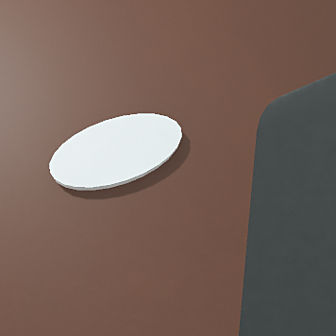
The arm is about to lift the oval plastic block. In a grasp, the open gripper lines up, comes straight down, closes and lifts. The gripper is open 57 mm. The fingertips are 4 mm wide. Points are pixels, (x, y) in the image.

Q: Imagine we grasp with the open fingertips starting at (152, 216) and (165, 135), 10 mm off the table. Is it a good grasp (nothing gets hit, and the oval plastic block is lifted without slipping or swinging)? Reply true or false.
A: false
